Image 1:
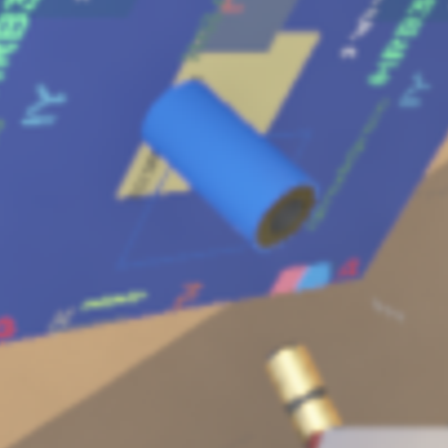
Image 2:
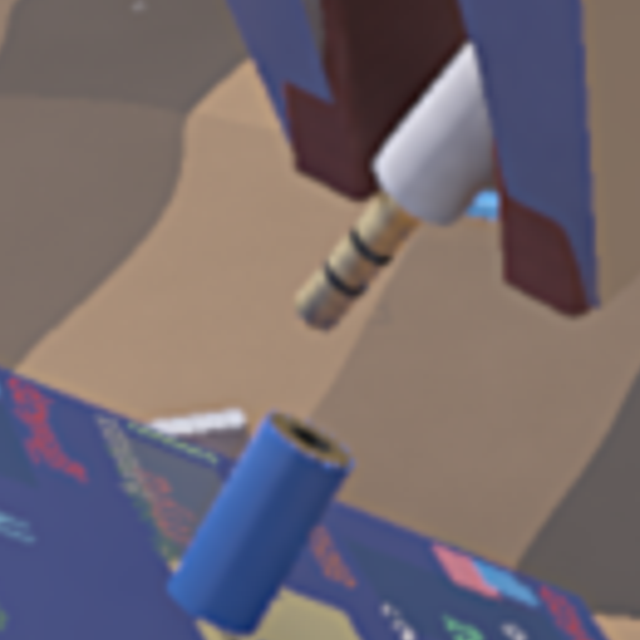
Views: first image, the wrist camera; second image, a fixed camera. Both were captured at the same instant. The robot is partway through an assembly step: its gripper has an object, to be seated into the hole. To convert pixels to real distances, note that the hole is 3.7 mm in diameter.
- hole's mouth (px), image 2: (310, 440)
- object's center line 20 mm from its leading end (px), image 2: (468, 128)
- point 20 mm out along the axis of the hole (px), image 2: (445, 210)
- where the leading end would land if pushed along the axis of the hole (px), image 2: (241, 437)
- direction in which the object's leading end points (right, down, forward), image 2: [-0.56, 0.65, 0.51]
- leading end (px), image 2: (311, 317)
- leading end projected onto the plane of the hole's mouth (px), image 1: (202, 272)
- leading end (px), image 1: (282, 351)
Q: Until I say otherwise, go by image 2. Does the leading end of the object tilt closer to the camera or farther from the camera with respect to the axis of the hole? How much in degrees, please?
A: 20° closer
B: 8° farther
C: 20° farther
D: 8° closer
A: C
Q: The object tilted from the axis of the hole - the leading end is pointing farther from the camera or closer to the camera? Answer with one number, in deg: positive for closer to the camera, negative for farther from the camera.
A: -20
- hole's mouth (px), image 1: (286, 216)
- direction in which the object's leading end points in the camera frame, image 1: [-0.44, -0.90, 0.09]
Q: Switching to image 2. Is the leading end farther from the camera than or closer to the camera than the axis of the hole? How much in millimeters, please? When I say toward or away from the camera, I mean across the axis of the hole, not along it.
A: closer, 8.0 mm
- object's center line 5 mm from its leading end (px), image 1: (308, 405)
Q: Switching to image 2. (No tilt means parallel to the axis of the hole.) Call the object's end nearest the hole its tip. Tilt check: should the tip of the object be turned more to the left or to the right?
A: right
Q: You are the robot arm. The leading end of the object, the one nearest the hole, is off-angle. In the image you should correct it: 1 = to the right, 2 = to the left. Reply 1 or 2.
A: 1
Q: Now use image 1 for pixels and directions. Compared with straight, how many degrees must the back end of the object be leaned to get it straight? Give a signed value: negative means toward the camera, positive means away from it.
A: -10°
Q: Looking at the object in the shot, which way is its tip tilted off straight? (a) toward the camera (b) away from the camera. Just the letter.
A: a
